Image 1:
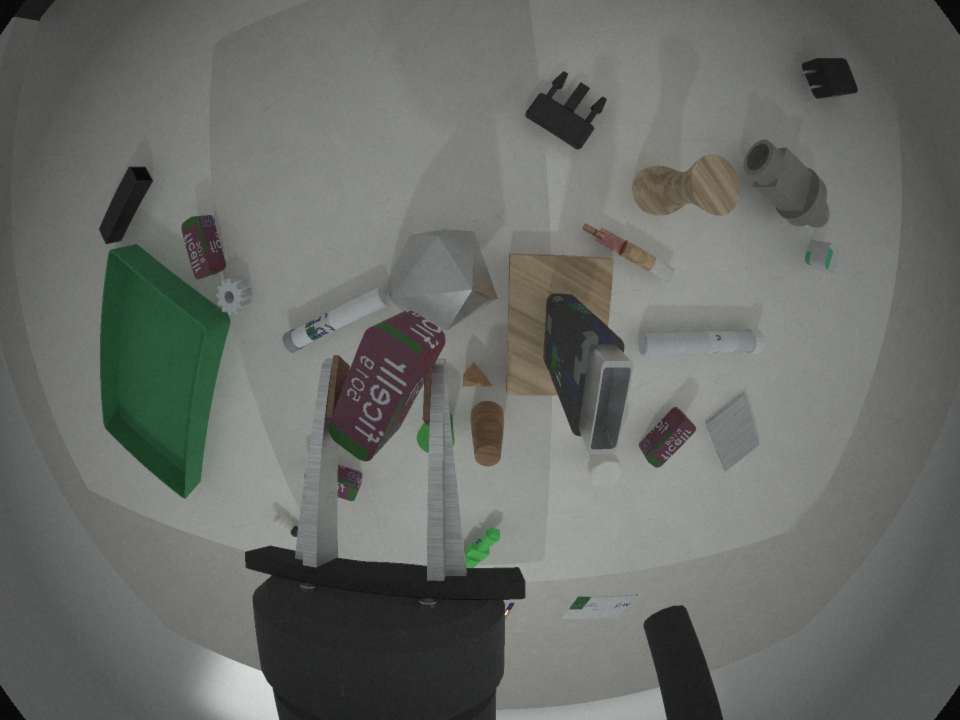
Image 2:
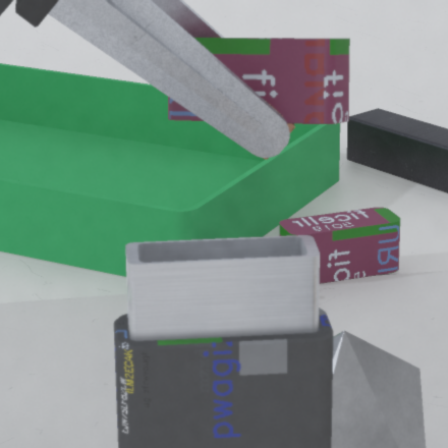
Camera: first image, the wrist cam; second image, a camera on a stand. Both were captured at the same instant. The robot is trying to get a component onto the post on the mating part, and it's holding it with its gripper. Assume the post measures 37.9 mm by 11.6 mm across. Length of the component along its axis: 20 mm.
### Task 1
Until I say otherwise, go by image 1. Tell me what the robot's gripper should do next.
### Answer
Swing the component's tail end 14° right and 4° to the far side, pivoting on its leading end. Roll it 29° counterclockwise, as seen from its tail end. Move the component 6.80 cm right and 2.68 cm to the far side. Then guide it straight on.
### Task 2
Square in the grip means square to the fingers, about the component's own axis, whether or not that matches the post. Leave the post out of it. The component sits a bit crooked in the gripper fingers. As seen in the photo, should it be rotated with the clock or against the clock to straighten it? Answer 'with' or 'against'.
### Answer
against
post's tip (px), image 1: [610, 410]
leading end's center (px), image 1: [399, 375]
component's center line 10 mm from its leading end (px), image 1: [384, 387]
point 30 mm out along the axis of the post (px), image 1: [640, 462]
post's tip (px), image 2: [221, 249]
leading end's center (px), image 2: [257, 120]
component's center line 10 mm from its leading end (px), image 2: [257, 78]
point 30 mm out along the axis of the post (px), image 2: [220, 104]
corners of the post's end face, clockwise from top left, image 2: [125, 242], [312, 234], [320, 256], [127, 264]
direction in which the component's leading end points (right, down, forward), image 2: [0.00, 0.99, 0.13]
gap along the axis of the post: 0.39 cm
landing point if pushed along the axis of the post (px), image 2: [257, 136]
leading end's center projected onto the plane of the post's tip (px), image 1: [401, 370]
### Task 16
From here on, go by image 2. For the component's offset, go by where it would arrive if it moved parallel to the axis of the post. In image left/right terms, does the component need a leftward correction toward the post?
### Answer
Yes
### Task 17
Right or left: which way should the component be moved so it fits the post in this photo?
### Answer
left
